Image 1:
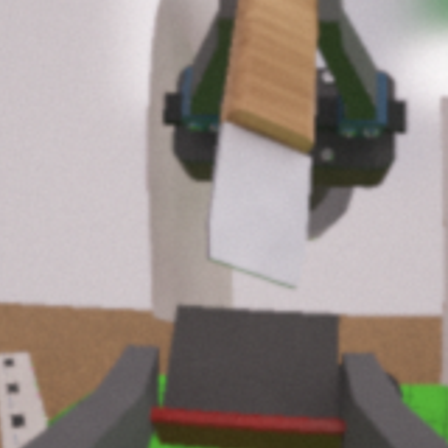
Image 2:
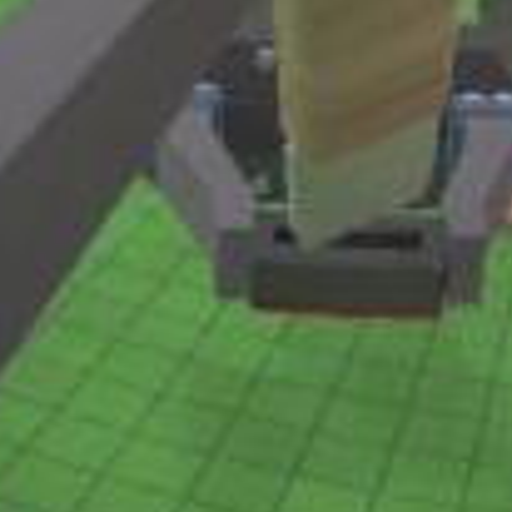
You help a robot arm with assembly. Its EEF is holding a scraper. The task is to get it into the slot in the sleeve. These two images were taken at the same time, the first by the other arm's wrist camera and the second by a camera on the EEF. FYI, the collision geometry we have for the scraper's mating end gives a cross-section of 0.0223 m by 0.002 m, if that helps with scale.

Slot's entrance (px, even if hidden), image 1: x=258, y=320
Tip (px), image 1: x=253, y=274
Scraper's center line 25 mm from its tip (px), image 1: x=263, y=174
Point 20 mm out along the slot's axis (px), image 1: x=265, y=235
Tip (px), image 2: x=361, y=222
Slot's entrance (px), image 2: x=348, y=238
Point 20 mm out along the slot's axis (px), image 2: x=350, y=192
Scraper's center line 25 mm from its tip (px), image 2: x=364, y=147
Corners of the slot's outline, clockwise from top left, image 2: x=275, y=225, x=423, y=232, x=422, y=250, x=273, y=243
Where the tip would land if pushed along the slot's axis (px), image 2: x=360, y=246
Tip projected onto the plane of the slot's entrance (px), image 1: x=248, y=323
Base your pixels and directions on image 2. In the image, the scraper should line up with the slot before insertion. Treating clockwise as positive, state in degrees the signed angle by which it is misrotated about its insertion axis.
-31°
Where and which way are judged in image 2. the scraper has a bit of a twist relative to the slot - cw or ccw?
ccw
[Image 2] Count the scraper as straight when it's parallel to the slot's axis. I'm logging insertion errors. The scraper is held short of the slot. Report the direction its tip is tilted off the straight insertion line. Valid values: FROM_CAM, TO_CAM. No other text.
TO_CAM
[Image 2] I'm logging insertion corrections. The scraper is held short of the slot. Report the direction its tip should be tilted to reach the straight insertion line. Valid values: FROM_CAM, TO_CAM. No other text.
FROM_CAM
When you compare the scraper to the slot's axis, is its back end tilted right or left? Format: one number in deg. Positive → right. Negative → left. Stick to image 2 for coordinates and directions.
0
